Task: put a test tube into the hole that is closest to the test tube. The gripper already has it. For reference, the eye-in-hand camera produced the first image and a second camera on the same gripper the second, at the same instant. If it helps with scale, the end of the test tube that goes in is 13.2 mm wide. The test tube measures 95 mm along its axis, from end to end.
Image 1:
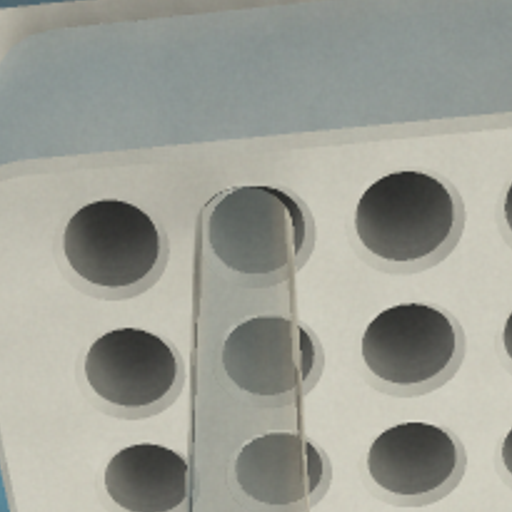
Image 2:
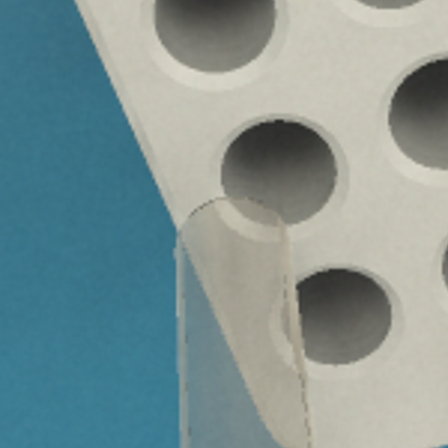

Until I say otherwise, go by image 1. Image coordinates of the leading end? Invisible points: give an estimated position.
(243, 227)
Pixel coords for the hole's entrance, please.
(256, 235)
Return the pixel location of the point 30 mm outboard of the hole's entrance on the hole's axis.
(259, 343)
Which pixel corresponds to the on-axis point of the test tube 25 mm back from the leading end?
(244, 329)
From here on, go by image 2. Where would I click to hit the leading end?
(232, 245)
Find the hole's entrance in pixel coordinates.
(278, 179)
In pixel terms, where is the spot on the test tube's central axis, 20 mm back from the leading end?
(239, 332)
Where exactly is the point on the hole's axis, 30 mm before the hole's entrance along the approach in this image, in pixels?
(280, 309)
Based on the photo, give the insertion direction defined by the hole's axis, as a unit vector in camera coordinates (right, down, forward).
[0.03, -0.62, 0.78]
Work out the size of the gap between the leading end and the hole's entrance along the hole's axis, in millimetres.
9.5
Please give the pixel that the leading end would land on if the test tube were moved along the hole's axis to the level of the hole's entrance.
(233, 206)
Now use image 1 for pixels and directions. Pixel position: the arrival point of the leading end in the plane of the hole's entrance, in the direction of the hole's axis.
(243, 196)
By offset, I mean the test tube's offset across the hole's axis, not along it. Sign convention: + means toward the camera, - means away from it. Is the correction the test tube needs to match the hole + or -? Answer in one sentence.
The correction is -.
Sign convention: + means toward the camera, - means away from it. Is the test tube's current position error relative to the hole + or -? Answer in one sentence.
The error is +.
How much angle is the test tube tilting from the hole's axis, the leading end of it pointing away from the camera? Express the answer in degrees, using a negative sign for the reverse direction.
-3
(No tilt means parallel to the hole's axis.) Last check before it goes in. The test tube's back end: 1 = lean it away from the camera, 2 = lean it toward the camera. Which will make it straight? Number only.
2
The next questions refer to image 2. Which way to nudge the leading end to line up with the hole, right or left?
Right
